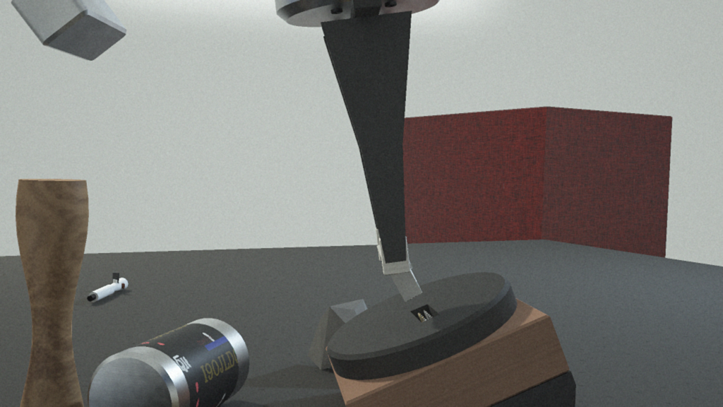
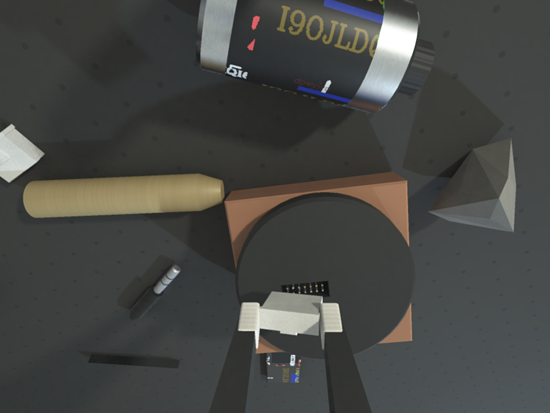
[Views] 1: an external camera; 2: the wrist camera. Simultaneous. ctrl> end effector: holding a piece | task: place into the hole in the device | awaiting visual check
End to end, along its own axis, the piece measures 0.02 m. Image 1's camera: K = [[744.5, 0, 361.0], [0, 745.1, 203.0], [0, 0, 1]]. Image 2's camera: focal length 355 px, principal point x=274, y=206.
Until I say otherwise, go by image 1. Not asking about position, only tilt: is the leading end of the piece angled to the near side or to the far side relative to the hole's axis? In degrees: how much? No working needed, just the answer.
12° to the far side
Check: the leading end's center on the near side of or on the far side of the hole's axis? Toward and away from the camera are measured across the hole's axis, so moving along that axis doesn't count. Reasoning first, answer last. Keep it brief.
Image 1: leading end at x=409, y=287, hole at x=424, y=312
Image 2: leading end at x=296, y=302, hole at x=305, y=291
Let g be the gap along the axis, d the offset away from image 1's camera, and s the offset to the right in image 1
s ≈ -2.2 mm
In image 1 it looks 13.1 mm out along the axis: 0.96 g + 0.27 d = 13.1
In image 2 it looks -4.3 mm across the axis (right is positive): 1.0 d - 0.09 s = -4.3
Solving: g = 14.9 mm, d = -4.5 mm
So: near side
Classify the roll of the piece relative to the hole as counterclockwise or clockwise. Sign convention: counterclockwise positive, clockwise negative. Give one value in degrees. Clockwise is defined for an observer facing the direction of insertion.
-7
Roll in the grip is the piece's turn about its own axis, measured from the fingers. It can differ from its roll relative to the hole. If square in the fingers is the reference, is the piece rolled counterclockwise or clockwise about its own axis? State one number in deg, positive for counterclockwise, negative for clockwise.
-1
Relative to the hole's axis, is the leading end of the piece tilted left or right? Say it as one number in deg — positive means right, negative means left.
7
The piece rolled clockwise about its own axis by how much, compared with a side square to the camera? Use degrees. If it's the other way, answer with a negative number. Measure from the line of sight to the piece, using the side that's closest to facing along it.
2
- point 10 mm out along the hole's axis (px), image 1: x=416, y=293
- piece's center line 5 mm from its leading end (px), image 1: x=404, y=278
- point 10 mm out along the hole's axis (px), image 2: x=305, y=301
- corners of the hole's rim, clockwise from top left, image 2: x=280, y=285, x=328, y=280, x=330, y=296, x=282, y=301
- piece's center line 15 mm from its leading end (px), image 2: x=290, y=316
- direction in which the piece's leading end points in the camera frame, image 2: [0.24, -0.15, 0.96]
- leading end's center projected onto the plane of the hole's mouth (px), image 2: x=296, y=286
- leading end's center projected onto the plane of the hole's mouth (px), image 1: x=420, y=317
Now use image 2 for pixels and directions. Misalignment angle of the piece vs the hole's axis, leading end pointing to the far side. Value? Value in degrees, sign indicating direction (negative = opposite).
7
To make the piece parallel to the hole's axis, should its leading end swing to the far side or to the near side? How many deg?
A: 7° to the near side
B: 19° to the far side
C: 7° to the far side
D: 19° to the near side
A
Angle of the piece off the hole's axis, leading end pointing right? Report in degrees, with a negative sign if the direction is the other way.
11
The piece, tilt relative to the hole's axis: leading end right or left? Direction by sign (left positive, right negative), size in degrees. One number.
-11
